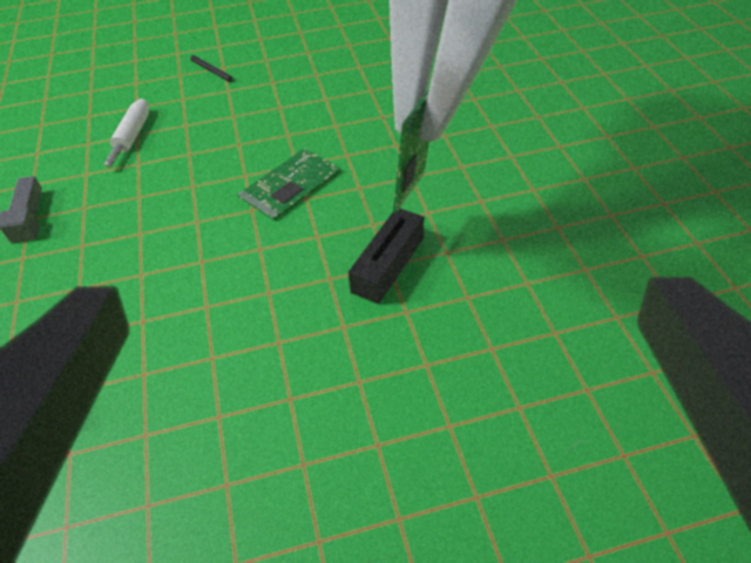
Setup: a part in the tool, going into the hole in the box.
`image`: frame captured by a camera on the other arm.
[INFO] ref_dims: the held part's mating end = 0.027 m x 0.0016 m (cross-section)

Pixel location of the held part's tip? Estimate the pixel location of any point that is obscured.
(409, 192)

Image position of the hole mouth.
(389, 238)

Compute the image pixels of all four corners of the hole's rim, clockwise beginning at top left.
(401, 216), (407, 218), (376, 261), (370, 258)

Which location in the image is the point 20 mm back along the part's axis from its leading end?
(413, 158)

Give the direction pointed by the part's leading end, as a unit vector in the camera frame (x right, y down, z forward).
[-0.04, 0.58, 0.81]

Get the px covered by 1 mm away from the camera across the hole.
1.7

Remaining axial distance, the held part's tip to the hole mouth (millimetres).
13 mm

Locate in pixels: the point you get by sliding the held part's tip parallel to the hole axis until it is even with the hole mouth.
(408, 214)

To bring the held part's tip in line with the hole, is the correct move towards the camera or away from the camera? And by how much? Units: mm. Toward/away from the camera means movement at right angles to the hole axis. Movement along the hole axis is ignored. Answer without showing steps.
15 mm towards

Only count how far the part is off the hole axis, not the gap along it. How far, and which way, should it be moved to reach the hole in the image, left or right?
9 mm left

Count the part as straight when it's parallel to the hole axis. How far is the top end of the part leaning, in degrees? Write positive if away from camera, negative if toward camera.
-4.2°

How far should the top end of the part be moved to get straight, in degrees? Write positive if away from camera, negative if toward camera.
+4.2°

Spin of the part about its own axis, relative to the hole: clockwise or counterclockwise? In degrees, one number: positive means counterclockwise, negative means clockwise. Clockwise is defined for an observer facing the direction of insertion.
0.0

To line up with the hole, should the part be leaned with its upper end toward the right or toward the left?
Its upper end should be leaned toward the left.

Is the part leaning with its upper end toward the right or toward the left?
Its upper end is leaning toward the right.

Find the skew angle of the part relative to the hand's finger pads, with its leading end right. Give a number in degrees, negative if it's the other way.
-6.2
